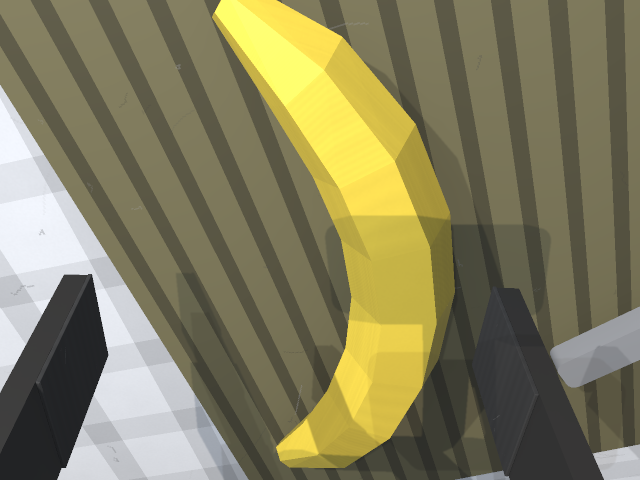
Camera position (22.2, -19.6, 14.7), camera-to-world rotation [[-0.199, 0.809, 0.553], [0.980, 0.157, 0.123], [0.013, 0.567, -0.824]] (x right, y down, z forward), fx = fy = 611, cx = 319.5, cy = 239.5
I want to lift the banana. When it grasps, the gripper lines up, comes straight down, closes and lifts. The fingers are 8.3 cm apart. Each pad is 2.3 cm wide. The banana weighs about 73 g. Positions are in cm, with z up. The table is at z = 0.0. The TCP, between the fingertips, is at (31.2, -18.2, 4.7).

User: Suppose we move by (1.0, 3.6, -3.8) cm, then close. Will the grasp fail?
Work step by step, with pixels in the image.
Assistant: Open fingertips: (269, 271) and (558, 280)
Their height above the table: 0.9 cm
Way in: clear.
The fingers overlap it by 1.6 cm from their tips.
Width at the pads: 3.1 cm
Once gripped, the pads press on it head-on.
Weight: about 73 g
Center of mass: (368, 293), 1.0 cm horizontally from the middle of where it's gripped
The pads can hold that.
Answer: No

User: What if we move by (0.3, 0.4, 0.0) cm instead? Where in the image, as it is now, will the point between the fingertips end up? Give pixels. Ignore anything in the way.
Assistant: (310, 334)
